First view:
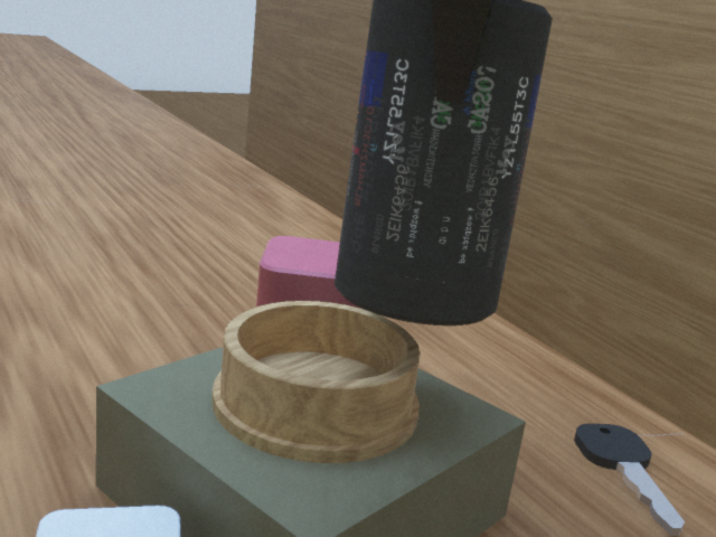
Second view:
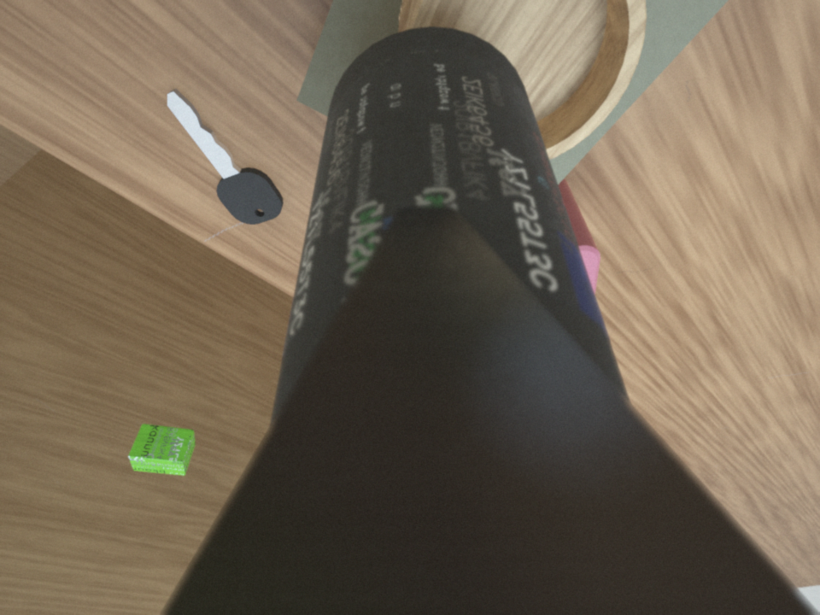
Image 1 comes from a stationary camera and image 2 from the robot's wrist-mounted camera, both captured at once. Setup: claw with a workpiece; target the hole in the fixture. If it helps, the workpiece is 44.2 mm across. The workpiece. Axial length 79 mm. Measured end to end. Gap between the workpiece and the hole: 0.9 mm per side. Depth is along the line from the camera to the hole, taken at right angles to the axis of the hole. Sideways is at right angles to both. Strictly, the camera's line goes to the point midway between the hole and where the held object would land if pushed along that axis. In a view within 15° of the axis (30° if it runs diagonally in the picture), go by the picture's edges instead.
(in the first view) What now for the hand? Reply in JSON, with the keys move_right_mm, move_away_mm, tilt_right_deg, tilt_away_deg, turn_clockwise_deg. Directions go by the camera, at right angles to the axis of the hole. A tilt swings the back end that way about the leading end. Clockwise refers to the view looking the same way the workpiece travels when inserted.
{"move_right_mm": -23.0, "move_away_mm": -5.9, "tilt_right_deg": -1, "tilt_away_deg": -5, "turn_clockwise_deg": 0}
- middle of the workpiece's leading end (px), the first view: x=414, y=300
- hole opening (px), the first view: x=323, y=339
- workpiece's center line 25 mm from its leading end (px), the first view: x=428, y=210
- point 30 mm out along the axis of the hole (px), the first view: x=335, y=233
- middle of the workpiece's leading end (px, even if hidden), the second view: x=428, y=131
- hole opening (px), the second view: x=522, y=65
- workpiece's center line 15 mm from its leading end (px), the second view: x=430, y=173
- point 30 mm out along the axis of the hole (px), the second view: x=552, y=126
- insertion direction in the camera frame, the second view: [-0.01, -0.74, 0.67]
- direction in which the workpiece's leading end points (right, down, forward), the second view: [-0.01, -0.80, 0.60]
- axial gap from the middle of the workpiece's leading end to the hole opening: 12.4 mm
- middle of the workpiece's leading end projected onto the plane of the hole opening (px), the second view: x=426, y=107
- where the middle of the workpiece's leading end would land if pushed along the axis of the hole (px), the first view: x=407, y=341
